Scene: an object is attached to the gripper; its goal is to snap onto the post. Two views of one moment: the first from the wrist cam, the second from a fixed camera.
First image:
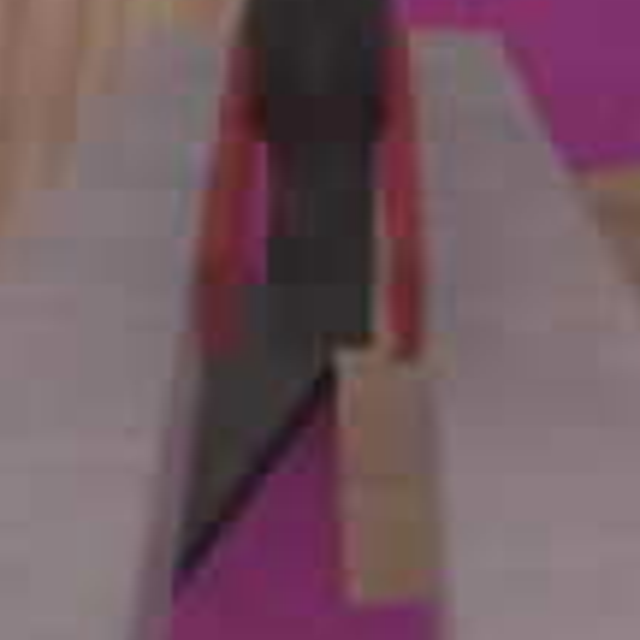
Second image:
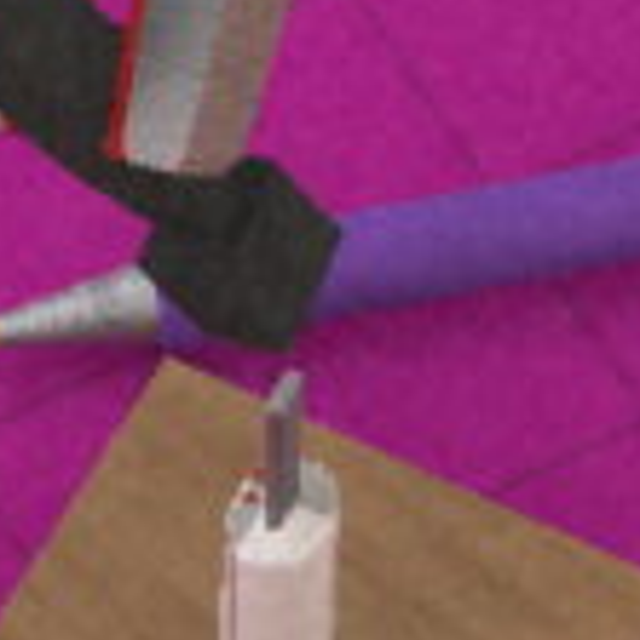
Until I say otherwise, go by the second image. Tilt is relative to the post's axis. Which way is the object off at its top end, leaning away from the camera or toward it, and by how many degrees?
Toward the camera, 5.2°
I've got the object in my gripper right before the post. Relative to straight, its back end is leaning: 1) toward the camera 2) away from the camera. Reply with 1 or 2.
1
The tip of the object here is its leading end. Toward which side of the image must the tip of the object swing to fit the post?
Left
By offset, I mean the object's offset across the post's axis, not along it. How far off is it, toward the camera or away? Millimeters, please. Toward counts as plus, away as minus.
+2.1 mm
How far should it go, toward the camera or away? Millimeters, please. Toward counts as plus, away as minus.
-2.1 mm
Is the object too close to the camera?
Yes.
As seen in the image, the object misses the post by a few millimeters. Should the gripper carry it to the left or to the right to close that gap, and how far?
To the right, 1.0 mm
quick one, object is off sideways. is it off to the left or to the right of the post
to the left
